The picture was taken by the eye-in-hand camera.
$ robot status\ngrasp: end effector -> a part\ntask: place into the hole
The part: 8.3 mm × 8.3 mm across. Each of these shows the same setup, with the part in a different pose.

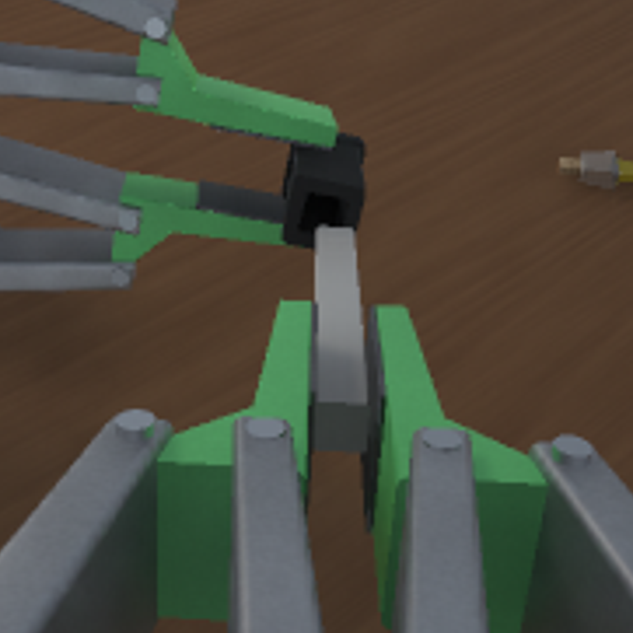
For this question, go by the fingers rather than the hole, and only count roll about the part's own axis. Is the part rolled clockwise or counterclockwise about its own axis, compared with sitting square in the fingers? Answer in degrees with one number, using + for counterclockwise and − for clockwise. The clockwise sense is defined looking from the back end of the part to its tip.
0
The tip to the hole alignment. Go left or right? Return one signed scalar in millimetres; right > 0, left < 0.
-2.5
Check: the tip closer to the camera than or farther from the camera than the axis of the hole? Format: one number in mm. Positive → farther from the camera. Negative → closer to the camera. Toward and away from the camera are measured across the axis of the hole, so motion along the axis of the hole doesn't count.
6.4
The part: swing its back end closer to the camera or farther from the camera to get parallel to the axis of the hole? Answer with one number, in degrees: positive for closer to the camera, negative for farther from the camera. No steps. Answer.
0
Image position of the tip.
(334, 244)
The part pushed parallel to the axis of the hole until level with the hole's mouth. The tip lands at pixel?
(334, 242)

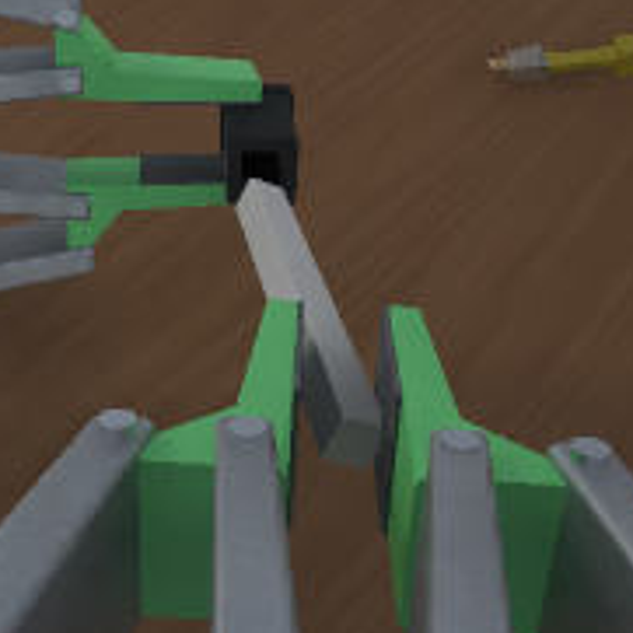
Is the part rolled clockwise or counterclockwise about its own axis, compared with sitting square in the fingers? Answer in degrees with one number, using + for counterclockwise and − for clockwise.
-24
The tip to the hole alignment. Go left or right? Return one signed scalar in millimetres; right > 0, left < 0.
1.3
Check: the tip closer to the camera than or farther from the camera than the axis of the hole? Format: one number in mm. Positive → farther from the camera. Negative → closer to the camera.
1.0
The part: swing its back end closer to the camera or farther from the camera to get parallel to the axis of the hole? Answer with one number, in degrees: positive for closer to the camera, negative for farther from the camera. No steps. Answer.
7
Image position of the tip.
(259, 199)
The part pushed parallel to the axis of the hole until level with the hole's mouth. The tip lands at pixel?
(257, 176)

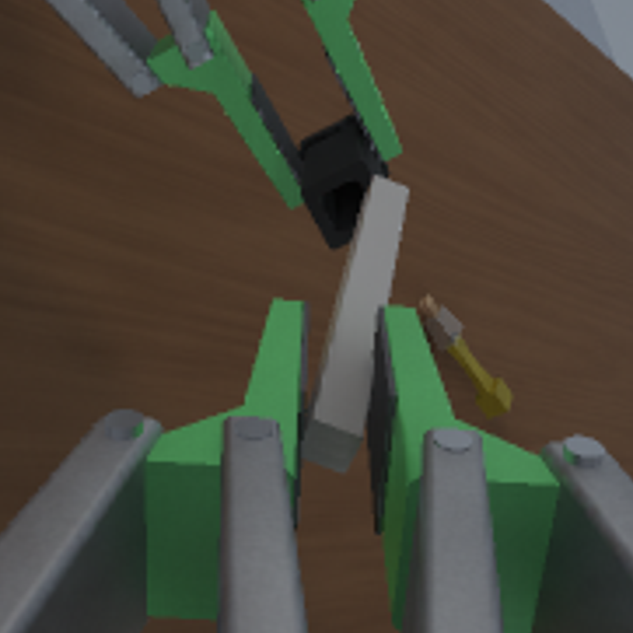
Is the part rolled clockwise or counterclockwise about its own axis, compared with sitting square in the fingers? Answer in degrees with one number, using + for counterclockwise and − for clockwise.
-16
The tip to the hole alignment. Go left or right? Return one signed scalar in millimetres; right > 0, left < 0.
-8.8
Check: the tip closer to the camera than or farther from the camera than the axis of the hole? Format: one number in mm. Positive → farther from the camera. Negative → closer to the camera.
-3.2
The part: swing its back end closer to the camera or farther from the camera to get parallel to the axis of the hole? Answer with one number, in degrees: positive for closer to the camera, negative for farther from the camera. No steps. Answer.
10
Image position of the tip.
(385, 196)
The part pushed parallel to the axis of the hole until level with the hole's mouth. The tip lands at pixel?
(383, 187)

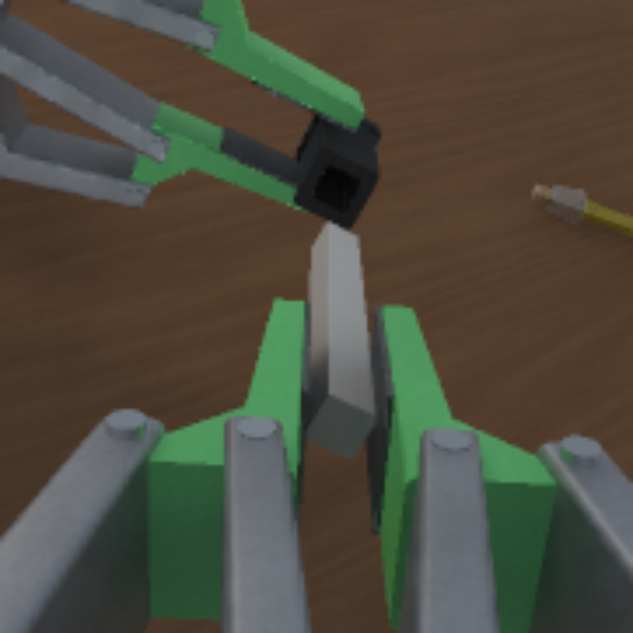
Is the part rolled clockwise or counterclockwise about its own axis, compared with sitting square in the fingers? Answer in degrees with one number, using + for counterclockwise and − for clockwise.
-25
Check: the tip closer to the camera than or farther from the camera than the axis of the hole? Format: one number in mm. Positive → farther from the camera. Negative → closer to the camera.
4.8
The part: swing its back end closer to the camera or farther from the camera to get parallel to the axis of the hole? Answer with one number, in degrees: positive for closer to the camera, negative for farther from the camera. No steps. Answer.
-2
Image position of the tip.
(334, 244)
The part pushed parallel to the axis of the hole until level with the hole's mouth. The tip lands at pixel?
(336, 207)
